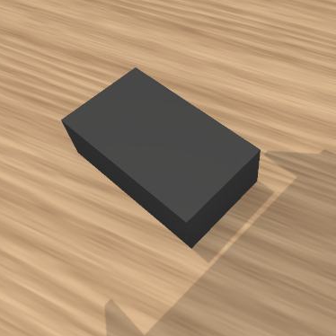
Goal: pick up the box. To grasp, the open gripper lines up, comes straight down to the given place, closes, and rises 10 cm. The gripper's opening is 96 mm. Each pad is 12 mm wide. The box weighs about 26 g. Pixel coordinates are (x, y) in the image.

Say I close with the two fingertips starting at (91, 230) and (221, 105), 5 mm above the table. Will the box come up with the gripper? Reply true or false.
true
